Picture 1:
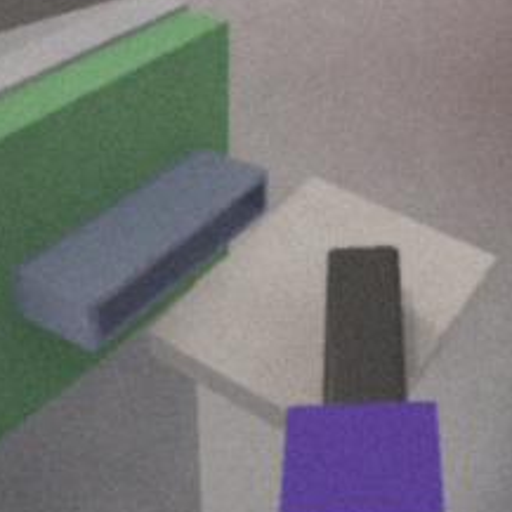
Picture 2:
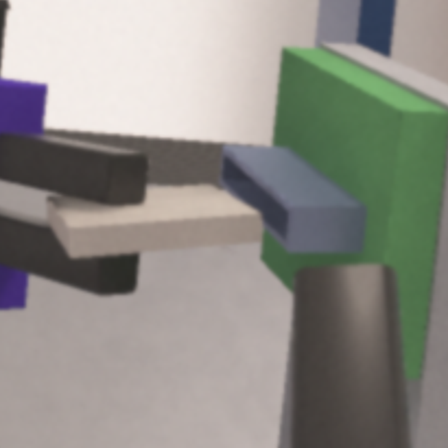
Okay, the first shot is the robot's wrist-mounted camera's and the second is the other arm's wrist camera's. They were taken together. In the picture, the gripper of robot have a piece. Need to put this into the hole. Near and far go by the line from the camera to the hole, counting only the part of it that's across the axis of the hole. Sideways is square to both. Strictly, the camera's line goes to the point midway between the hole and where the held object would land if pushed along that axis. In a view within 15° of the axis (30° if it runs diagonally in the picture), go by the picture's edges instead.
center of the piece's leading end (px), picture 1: (236, 258)
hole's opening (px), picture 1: (189, 253)
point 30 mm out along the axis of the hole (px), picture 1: (358, 315)
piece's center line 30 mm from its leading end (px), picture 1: (398, 339)
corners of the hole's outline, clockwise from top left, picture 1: (97, 308), (264, 179), (263, 208), (100, 340)
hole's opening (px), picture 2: (252, 194)
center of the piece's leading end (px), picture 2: (234, 210)
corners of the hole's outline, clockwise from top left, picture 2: (223, 153), (289, 211), (286, 241), (221, 179)
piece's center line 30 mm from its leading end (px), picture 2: (87, 222)
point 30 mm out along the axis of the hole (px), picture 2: (111, 191)
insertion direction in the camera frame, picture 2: [0.96, 0.07, 0.27]
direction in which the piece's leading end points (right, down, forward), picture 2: [0.98, -0.03, 0.21]
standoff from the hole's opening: 5.3 mm
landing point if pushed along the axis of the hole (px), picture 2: (259, 211)
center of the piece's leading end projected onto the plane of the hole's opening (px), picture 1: (209, 248)

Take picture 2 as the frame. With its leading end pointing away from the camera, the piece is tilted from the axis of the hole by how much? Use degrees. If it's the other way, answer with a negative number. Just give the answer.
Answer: -4

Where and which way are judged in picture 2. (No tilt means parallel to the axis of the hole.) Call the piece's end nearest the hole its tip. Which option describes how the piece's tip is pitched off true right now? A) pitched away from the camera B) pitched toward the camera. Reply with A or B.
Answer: B

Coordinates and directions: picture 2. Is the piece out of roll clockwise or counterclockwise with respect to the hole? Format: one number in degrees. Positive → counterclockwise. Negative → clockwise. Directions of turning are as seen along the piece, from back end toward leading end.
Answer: 9

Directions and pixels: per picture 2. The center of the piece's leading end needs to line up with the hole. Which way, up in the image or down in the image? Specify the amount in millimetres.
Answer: up, 3.4 mm

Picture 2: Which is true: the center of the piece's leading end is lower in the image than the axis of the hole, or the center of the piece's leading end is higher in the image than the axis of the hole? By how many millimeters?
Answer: lower, 3.4 mm

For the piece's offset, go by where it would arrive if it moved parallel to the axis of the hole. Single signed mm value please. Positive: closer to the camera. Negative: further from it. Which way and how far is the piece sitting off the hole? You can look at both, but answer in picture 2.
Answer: 4.7

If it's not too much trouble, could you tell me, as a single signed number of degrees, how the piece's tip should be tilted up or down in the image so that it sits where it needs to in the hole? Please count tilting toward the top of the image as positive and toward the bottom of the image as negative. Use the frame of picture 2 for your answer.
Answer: -5°

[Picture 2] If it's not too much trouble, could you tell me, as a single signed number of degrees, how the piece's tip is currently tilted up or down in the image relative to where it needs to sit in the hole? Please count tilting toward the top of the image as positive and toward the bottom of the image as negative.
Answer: +5°

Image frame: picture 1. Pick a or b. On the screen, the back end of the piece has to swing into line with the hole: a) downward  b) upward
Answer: b
